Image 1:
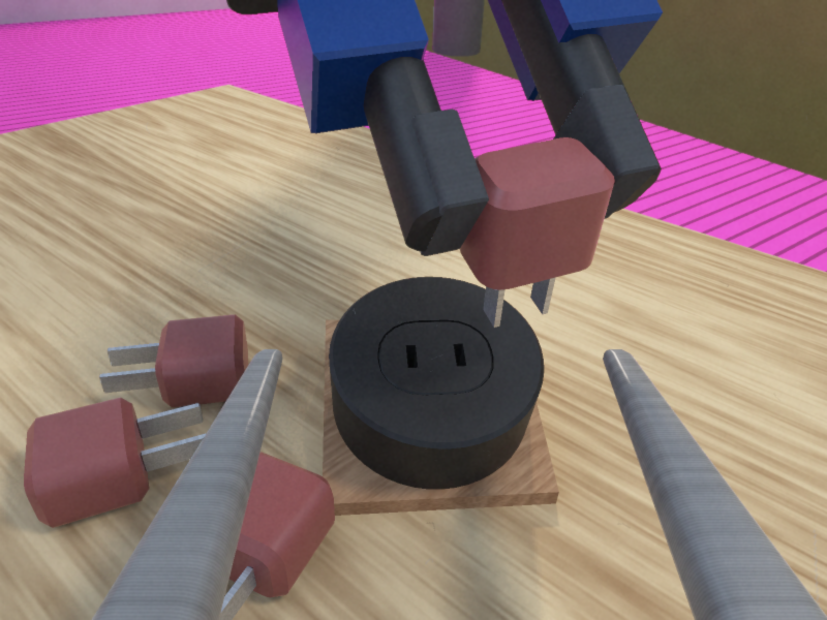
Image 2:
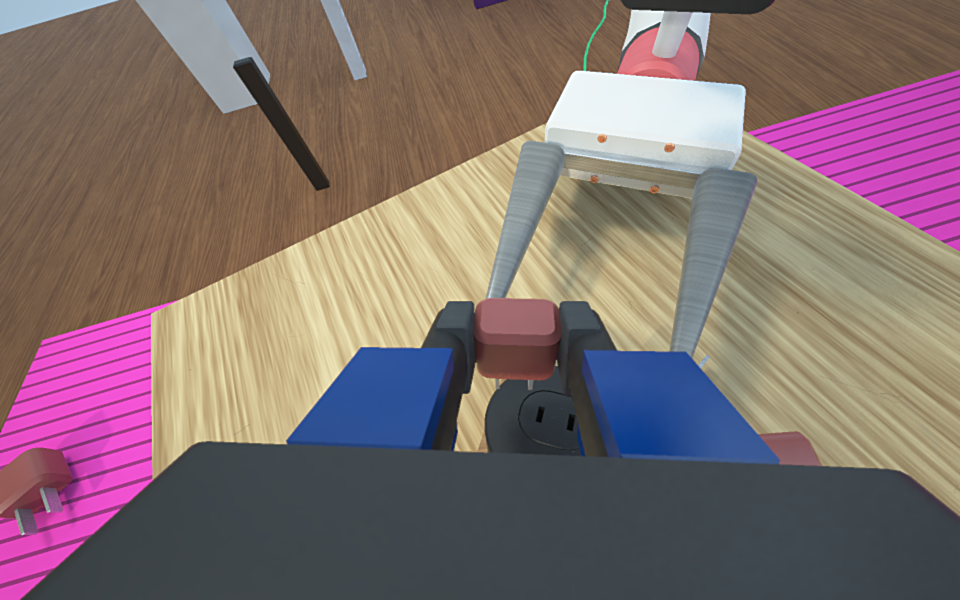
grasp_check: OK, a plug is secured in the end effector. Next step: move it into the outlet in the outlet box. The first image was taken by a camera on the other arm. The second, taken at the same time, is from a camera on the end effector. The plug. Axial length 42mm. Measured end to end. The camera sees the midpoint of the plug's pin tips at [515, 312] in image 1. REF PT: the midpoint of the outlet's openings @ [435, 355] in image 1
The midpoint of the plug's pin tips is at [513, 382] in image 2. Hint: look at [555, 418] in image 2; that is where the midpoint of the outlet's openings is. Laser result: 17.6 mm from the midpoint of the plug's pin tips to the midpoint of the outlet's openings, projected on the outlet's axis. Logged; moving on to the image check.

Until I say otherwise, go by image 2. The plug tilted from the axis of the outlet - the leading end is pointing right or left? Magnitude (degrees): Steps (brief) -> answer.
Leading end at [513, 382]
30 mm back along its center line: [516, 338]
If it were straight, that would be at [512, 334]
The difference has a component of 3.9 px right
At about 2.98 px/mm, that's 3.9 / 2.98 = 1.3 mm
Its rear end leans asin(1.3 / 30) = 2° that way, so its leading end points left
=> 2° left
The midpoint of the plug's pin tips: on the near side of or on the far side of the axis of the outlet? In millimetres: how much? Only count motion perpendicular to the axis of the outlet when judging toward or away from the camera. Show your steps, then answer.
Image 2: leading end at [513, 382], outlet at [555, 418]
Image 1: leading end at [515, 312], outlet at [435, 355]
Let g be the gap along the axis, d the offset away from image 2's camera, and s the offset to the right in image 2
s ≈ -17.4 mm
In image 2 it looks 10.0 mm out along the axis: 0.47 g + 0.88 d + 0.1 s = 10.0
In image 1 it looks 12.9 mm out along the axis: 0.61 g - 0.73 d - 0.29 s = 12.9
Solving: g = 17.6 mm, d = 3.9 mm
=> 3.9 mm to the far side
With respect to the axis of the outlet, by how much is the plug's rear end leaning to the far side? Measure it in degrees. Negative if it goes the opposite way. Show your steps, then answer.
If it were straight, the plug would be seen about 32° from end-on
It's seen about 29° from end-on
Its rear end leans 32 - 29 = 3° to the near side, so its leading end points to the far side
=> -3
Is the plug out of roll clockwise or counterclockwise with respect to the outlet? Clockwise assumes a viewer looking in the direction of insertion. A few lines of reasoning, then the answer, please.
Across its leading end, its midline runs from [495, 382] to [531, 383]
Matched to the outlet, that would run from [496, 378] to [531, 387]
So it's rolled about 15° counterclockwise
=> counterclockwise
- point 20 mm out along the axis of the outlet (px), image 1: [442, 304]
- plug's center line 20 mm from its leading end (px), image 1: [525, 249]
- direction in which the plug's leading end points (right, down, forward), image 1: [0.00, 0.69, 0.72]
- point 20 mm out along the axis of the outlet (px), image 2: [559, 392]
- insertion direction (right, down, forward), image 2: [0.08, 0.70, 0.71]
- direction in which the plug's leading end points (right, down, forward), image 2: [0.04, 0.66, 0.75]
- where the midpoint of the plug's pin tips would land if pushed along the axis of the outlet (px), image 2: [514, 405]
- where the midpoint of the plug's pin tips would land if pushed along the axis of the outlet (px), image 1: [503, 356]
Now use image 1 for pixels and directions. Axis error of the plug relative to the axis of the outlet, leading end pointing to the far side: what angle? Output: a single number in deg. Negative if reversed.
-1
